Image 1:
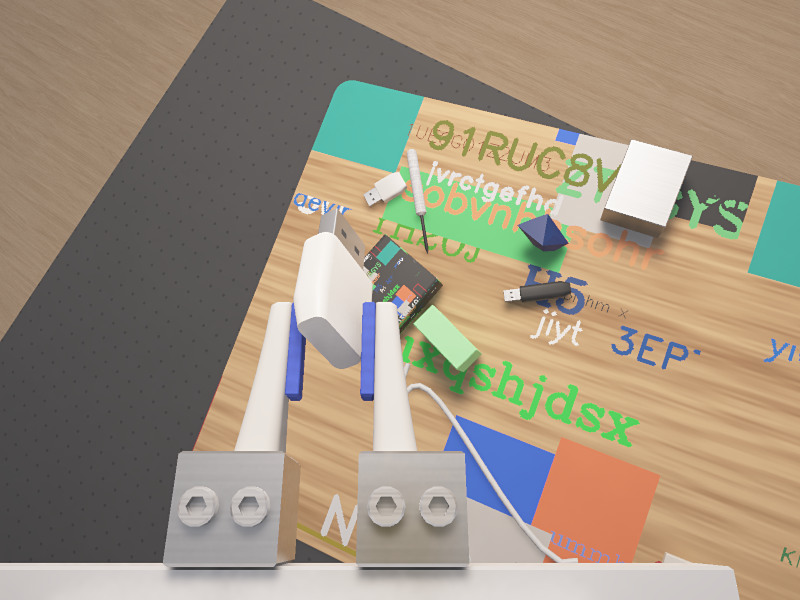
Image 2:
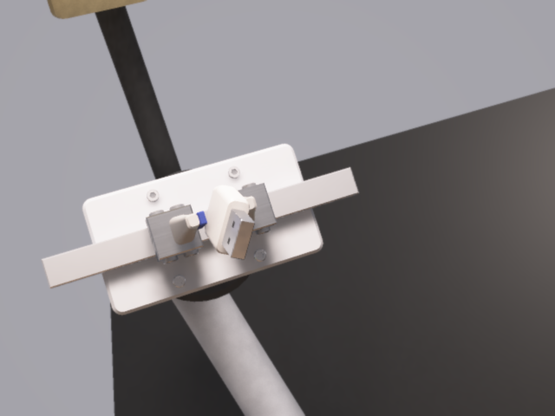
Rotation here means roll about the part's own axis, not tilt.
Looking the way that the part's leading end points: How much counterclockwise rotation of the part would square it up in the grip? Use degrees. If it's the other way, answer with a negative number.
-29
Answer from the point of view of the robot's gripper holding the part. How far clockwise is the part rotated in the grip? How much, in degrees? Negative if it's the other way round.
-29
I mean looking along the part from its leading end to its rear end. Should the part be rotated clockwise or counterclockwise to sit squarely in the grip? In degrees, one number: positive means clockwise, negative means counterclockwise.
-29
